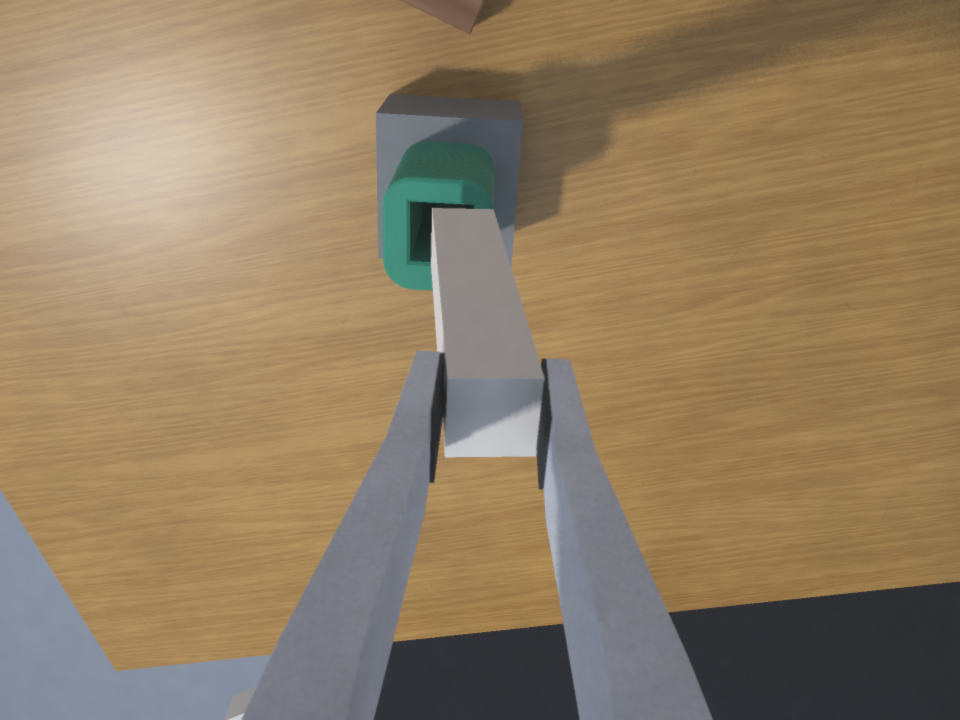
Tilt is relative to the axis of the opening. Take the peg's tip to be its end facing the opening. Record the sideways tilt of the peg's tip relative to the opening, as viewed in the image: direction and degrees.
Left, 6.6°

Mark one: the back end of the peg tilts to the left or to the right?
right

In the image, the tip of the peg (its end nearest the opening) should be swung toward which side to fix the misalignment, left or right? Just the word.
right

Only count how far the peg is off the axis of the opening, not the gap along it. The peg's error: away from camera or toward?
Toward the camera.

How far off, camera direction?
5 mm too close to the camera.

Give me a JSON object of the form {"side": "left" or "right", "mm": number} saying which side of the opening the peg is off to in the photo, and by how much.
{"side": "right", "mm": 7}
